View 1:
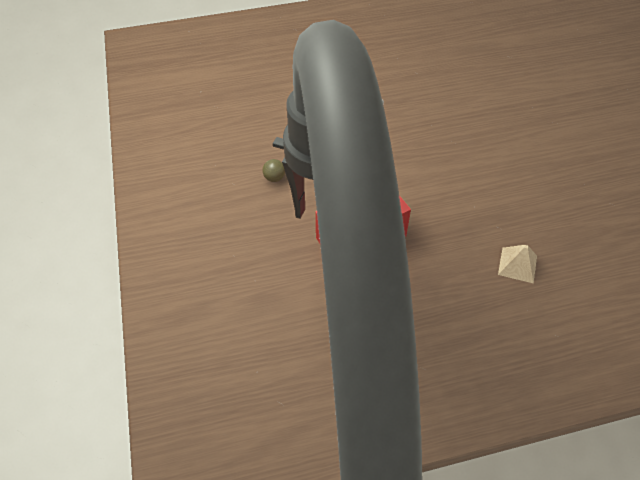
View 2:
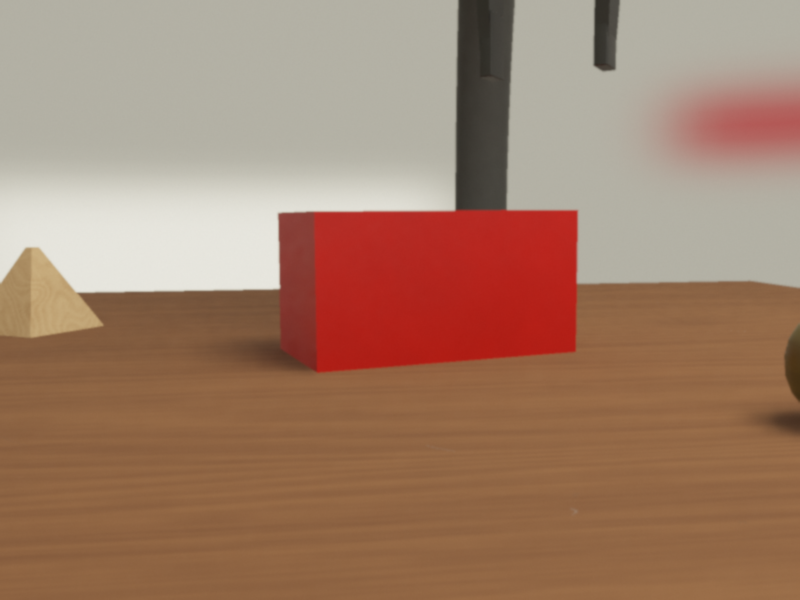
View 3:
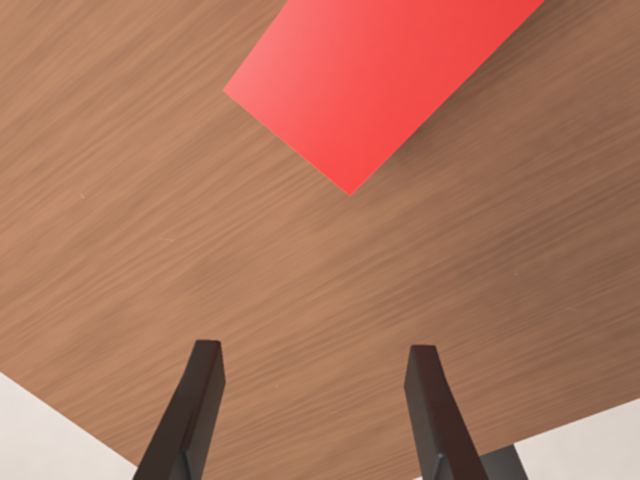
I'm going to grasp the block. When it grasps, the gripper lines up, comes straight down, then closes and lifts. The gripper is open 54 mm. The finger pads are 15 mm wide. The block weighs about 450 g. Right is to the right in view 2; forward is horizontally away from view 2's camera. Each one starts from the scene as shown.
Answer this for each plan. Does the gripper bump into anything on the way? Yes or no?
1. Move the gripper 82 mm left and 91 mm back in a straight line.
No
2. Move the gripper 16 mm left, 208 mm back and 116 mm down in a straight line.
No
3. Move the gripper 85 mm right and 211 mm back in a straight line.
No
